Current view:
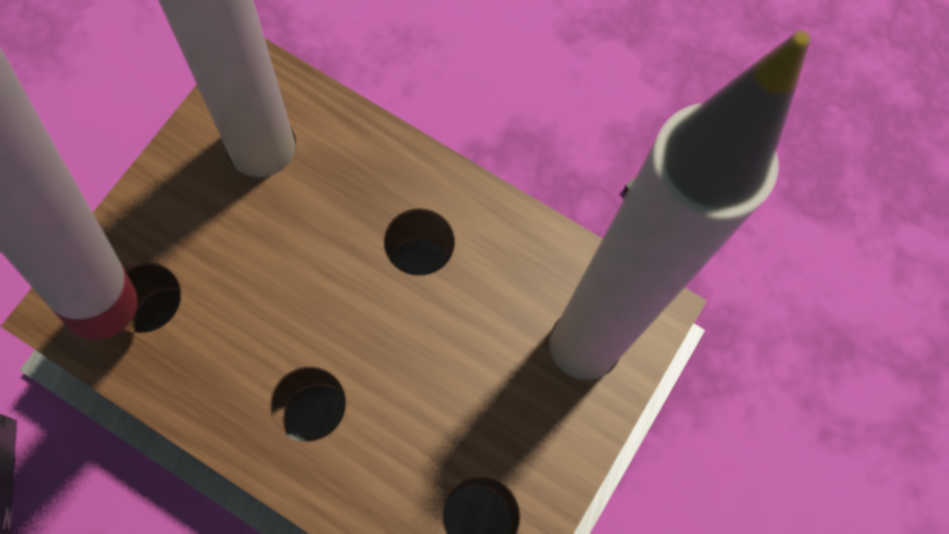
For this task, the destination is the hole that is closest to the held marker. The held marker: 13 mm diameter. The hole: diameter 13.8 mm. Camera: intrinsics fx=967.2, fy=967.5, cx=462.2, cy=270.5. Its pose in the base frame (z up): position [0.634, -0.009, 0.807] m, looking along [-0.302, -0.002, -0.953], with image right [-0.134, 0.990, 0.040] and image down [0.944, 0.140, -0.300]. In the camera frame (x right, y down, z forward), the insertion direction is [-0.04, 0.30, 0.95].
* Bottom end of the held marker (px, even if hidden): (99, 305)
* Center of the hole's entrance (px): (143, 297)
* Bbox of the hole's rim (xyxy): [106, 262, 181, 333]
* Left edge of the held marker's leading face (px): (66, 303)
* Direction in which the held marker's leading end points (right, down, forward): [-0.15, 0.32, 0.94]
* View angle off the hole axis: 22°
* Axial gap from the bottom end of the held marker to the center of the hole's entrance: 10.1 mm
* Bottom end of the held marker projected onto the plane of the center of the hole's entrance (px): (116, 319)
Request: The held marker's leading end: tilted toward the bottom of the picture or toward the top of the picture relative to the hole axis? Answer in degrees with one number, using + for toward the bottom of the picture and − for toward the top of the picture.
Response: 1
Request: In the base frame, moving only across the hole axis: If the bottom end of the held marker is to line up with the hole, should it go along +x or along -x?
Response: -x
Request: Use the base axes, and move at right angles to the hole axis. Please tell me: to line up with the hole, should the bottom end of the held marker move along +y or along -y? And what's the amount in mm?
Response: +y, 3.9 mm
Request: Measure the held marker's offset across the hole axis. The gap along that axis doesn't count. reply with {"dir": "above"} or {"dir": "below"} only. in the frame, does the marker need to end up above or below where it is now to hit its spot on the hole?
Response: {"dir": "above"}
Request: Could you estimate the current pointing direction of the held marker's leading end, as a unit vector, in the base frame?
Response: [0.04, -0.10, -0.99]
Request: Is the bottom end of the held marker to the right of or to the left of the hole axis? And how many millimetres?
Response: Left, 4.5 mm
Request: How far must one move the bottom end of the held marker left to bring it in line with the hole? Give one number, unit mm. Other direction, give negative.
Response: -4.5
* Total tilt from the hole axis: 6°
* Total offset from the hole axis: 6.3 mm
